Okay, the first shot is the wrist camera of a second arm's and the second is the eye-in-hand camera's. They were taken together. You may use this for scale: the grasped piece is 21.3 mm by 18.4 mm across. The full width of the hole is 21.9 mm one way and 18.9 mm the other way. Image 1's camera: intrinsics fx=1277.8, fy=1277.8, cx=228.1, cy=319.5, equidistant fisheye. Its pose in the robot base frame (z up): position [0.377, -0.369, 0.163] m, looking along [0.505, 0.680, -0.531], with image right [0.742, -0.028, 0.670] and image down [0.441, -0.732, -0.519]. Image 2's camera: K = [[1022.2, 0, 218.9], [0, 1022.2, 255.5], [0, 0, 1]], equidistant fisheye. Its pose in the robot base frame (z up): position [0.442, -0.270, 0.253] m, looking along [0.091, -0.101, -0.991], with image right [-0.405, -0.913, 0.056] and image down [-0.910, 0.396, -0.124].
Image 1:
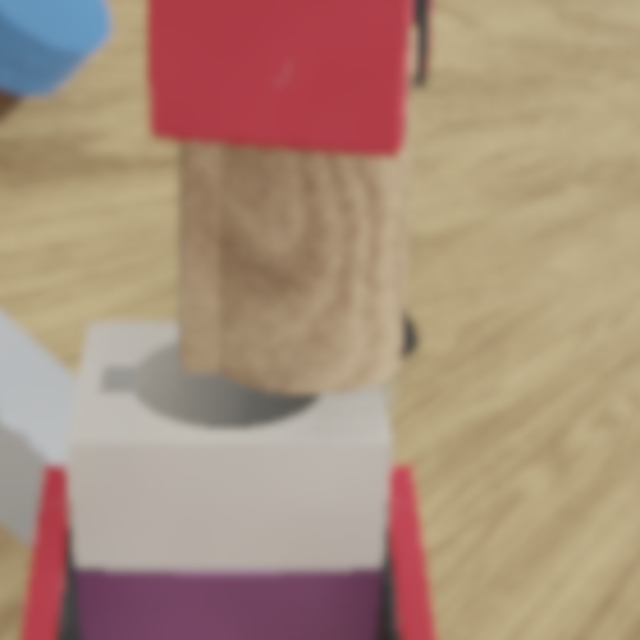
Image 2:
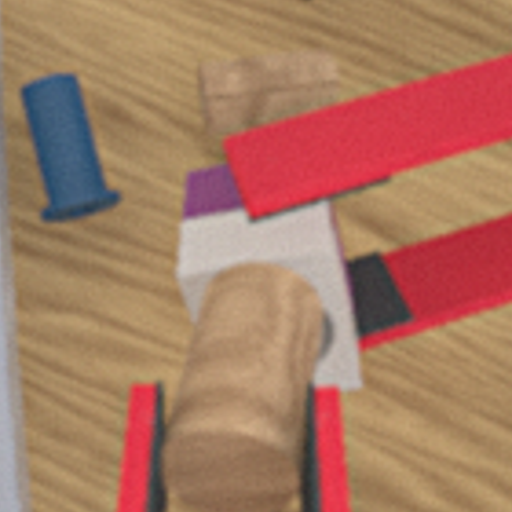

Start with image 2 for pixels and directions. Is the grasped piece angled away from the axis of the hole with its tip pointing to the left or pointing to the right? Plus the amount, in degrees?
right, 8.5°

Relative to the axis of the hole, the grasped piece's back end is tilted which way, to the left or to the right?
left

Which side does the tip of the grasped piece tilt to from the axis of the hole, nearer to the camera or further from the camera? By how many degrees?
nearer, 1.0°

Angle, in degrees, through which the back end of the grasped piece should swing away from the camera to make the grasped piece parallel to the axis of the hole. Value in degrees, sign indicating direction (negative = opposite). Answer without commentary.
-1.0

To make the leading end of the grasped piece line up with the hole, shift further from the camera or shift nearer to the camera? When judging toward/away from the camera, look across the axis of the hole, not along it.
further

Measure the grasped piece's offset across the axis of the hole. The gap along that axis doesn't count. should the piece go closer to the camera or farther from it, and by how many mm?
farther from the camera, 7.2 mm

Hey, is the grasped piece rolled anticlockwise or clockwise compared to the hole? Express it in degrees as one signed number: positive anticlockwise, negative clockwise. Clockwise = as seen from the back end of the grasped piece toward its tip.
8.6

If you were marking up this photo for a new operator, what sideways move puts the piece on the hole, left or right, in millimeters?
Right, 1.7 mm

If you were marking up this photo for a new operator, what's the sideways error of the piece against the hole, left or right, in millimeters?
Left, 1.7 mm
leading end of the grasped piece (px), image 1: (305, 358)
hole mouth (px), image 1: (228, 378)
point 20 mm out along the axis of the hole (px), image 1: (228, 185)
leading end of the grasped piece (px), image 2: (262, 309)
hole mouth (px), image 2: (274, 335)
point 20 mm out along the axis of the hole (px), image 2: (276, 430)
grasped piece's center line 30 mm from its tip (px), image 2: (230, 462)
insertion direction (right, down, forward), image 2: [0.02, -0.62, 0.79]
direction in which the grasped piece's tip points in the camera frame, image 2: [0.17, -0.63, 0.76]
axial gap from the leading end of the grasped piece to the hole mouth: 0.20 cm
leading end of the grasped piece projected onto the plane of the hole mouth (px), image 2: (262, 300)
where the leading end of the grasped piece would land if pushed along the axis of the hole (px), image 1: (304, 376)

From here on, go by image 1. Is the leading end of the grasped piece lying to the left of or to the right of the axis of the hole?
right

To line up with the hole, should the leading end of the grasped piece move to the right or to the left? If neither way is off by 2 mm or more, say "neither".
left
